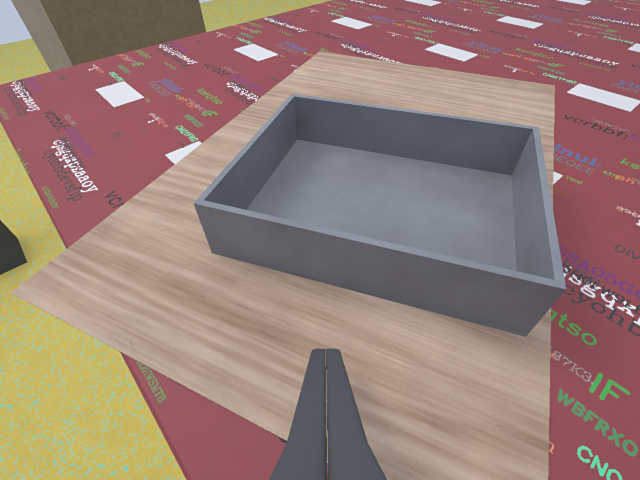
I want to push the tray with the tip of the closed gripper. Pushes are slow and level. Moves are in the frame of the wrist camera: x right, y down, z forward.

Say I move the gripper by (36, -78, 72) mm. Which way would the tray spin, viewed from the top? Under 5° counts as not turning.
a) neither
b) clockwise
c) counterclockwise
a

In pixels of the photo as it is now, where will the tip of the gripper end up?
(377, 201)

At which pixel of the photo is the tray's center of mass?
(380, 196)

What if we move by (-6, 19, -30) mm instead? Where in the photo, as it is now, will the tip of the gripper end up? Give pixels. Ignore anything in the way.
(310, 428)

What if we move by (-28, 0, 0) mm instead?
(265, 352)

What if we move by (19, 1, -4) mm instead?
(367, 356)

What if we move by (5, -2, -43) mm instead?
(342, 387)
